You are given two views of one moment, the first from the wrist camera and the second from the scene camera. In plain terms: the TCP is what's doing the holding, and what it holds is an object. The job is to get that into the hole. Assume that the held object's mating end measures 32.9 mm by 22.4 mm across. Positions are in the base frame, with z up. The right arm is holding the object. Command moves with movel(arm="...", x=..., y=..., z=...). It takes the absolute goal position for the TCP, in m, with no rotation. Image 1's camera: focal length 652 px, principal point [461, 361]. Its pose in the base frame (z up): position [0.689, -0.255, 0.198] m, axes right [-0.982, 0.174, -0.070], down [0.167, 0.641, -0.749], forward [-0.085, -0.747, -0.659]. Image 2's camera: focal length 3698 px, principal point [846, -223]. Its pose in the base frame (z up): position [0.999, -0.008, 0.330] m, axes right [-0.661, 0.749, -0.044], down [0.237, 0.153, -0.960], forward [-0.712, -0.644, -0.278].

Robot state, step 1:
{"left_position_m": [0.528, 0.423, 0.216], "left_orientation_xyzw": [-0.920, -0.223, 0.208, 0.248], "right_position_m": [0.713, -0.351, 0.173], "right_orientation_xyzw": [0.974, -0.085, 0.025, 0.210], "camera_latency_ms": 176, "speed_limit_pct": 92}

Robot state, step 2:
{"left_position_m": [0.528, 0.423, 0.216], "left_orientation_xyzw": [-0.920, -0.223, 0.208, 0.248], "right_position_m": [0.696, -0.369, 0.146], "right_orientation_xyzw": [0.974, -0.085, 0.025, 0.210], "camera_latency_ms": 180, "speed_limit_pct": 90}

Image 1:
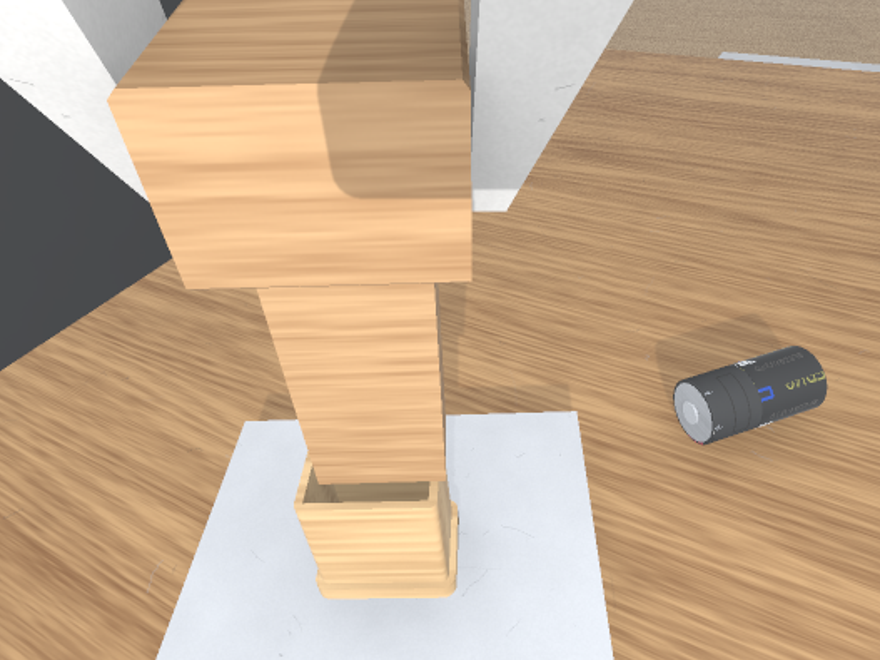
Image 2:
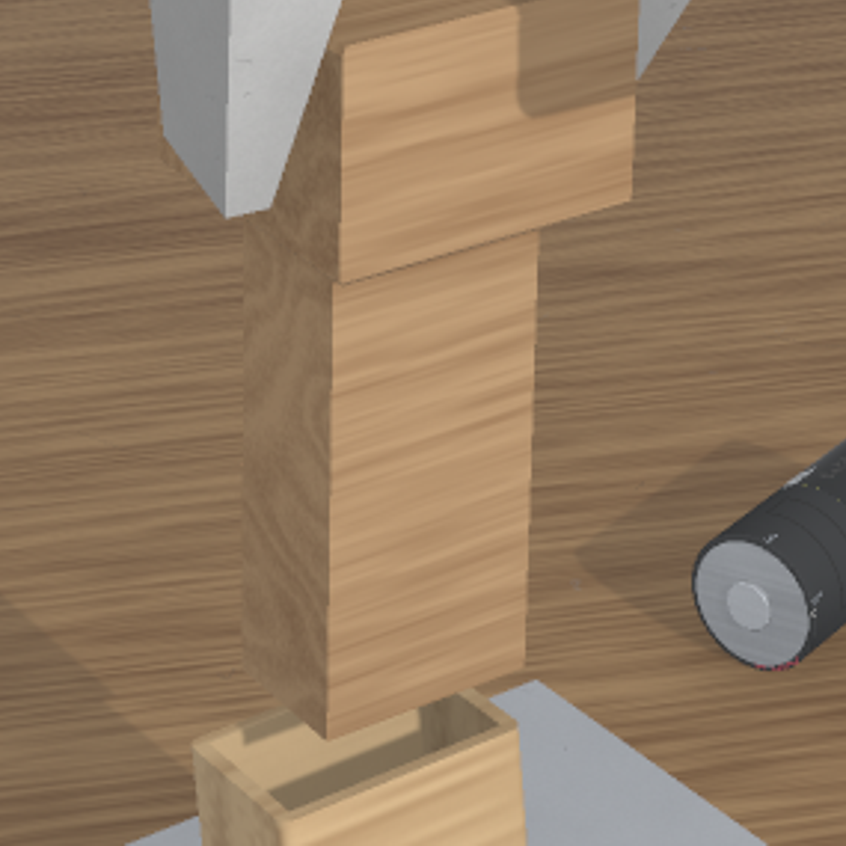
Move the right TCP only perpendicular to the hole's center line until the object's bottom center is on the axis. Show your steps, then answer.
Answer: Now at [0.696, -0.369, 0.146]
Move by [0.005, -0.001, 0.000]
x: 0.696 + 0.005 = 0.701
y: -0.369 - 0.001 = -0.370
z: 0.146 + 0.000 = 0.146
Final answer: movel(arm="right", x=0.701, y=-0.370, z=0.146)
